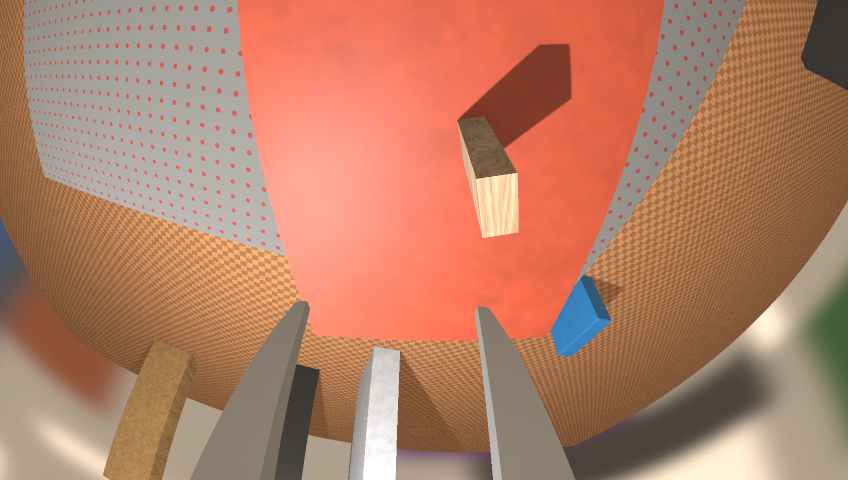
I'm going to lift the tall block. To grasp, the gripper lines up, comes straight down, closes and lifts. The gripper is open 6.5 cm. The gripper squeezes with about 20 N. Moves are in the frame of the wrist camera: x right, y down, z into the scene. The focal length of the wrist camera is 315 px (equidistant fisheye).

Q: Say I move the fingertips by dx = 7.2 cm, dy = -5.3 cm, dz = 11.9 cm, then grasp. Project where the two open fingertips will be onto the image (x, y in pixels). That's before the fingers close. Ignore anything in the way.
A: [459, 202] and [540, 206]

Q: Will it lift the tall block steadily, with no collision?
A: Yes

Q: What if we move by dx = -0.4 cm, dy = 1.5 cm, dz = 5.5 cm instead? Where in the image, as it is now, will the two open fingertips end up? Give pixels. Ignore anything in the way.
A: [337, 311] and [453, 315]

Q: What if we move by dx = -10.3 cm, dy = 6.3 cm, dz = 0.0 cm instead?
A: [158, 397] and [251, 425]

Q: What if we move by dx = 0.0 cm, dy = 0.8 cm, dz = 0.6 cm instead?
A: [314, 321] and [473, 326]

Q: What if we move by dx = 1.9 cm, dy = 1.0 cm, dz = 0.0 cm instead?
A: [357, 332] and [523, 333]

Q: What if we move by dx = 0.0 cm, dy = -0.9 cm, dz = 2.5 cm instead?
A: [326, 275] and [467, 279]

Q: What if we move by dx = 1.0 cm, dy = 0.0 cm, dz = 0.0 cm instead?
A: [333, 306] and [502, 309]

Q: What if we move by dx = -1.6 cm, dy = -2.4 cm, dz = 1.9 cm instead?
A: [290, 243] and [433, 246]

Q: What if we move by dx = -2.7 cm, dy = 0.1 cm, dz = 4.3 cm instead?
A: [291, 288] and [410, 294]
